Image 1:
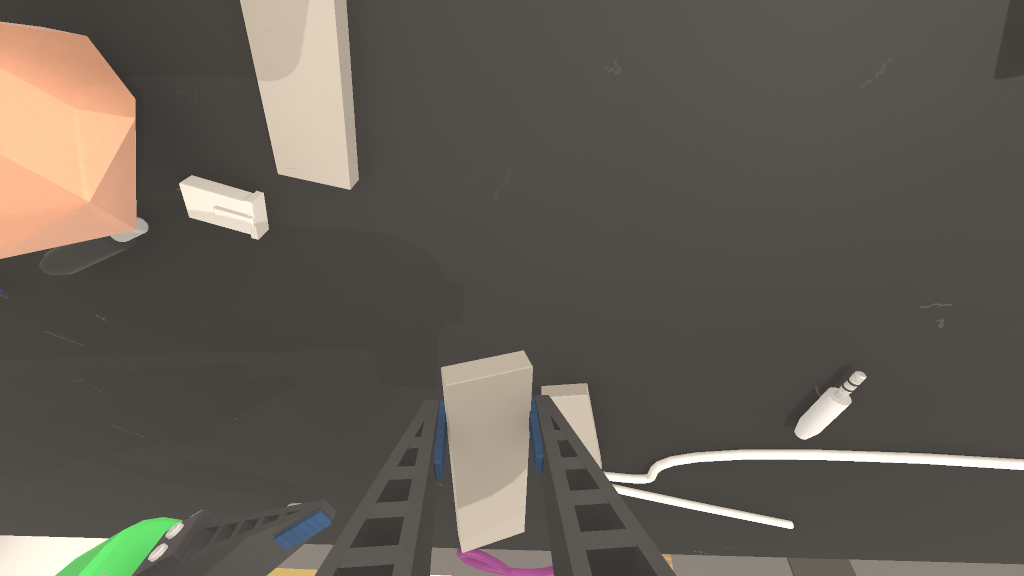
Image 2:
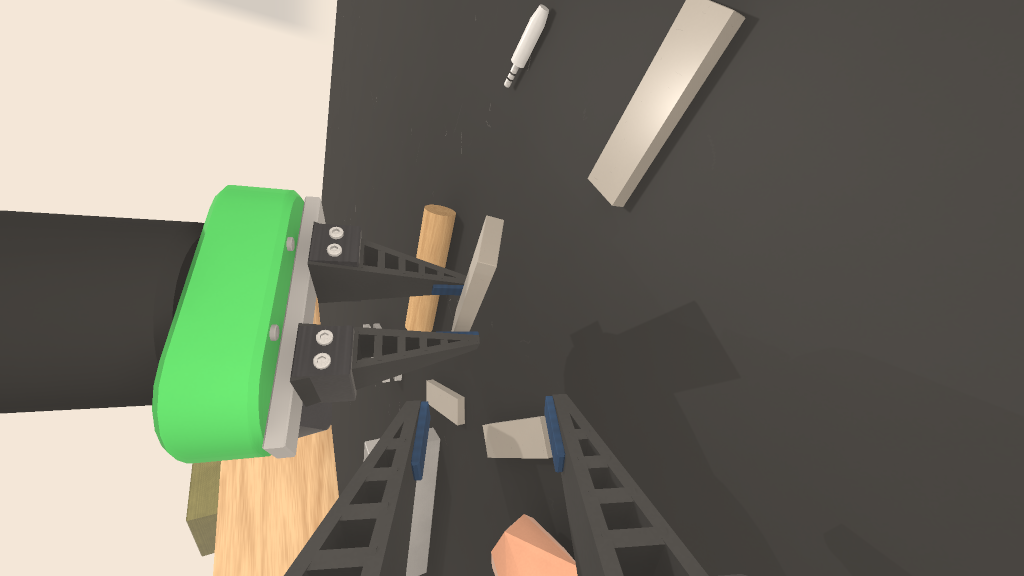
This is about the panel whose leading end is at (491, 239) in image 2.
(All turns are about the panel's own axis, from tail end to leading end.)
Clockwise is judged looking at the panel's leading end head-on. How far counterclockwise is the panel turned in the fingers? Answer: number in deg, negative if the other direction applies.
-14
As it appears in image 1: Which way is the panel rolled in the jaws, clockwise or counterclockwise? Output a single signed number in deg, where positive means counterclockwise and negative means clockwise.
+14
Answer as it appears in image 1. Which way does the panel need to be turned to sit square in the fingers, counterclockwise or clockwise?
Clockwise
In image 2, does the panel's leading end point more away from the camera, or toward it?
Toward
